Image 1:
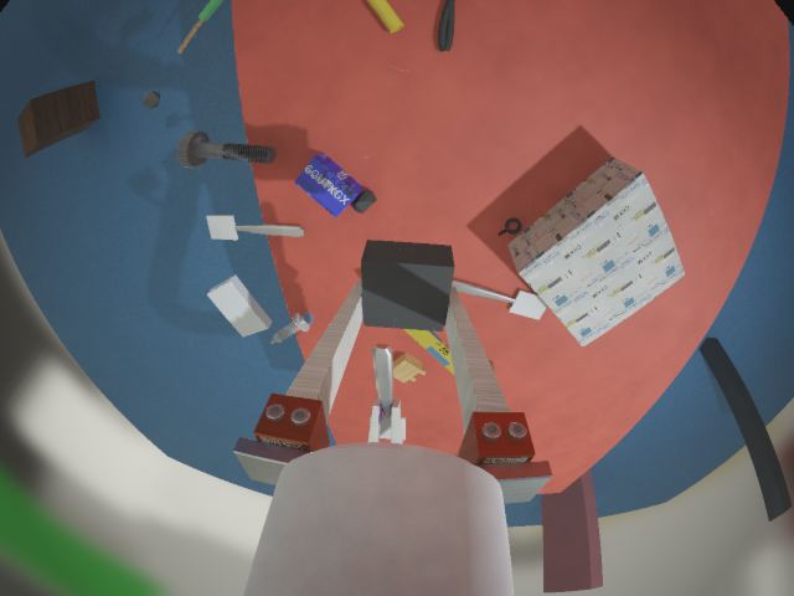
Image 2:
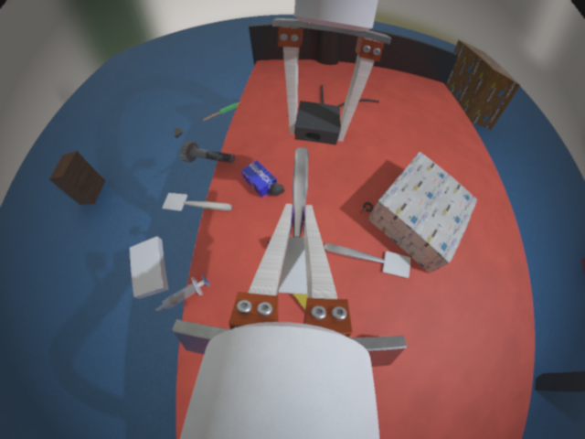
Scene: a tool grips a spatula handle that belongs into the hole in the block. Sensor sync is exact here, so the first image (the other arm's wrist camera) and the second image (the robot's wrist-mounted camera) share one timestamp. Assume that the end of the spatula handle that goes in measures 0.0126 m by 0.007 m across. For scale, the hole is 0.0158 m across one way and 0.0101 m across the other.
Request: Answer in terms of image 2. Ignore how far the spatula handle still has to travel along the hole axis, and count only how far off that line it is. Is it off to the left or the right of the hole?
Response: left
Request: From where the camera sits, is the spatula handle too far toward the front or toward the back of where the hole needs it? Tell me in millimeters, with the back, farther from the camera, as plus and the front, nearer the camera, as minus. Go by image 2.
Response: -4.6 mm
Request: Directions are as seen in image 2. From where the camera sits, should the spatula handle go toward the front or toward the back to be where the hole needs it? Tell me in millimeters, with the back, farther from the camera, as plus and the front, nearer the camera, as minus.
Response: +4.6 mm
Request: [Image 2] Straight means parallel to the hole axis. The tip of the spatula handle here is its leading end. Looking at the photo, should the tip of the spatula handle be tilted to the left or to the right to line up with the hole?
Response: To the right.
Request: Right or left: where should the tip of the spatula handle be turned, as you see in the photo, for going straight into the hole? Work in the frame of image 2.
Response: right
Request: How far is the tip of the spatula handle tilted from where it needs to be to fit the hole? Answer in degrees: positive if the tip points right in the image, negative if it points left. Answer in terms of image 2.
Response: -3°
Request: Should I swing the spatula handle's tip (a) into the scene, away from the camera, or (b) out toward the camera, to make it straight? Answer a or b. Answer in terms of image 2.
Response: b
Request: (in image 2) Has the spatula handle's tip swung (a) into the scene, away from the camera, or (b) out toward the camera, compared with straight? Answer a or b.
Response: a
